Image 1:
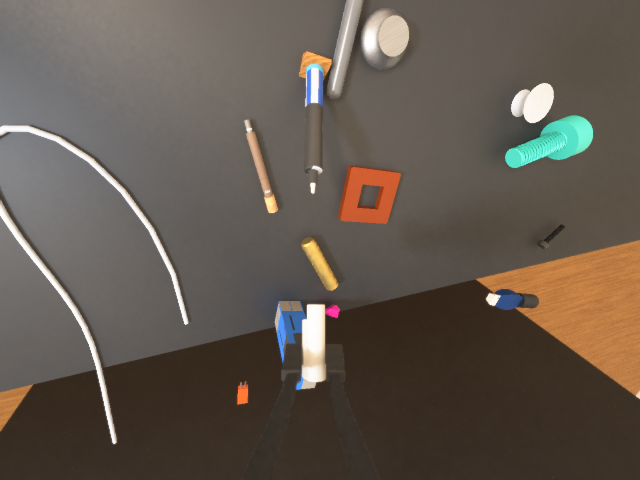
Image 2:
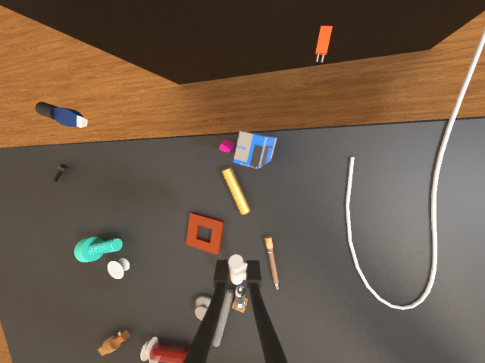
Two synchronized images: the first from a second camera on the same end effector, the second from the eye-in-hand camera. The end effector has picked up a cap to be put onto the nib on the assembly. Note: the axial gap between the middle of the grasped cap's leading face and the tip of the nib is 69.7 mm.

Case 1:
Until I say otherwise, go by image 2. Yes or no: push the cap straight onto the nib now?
No. Move the cap 2.9 mm to the right and 6.9 mm toward the top of the picture. Then guide it straight on.
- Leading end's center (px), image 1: (316, 304)
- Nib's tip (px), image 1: (312, 192)
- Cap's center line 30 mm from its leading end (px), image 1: (316, 362)
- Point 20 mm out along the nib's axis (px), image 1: (312, 222)
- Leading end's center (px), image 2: (237, 278)
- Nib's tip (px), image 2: (240, 288)
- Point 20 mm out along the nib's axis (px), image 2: (240, 283)
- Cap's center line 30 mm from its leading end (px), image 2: (236, 265)
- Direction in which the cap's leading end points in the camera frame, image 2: [0.00, 0.63, 0.77]
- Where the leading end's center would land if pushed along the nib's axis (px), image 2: (237, 295)
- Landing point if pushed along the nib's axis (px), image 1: (317, 188)
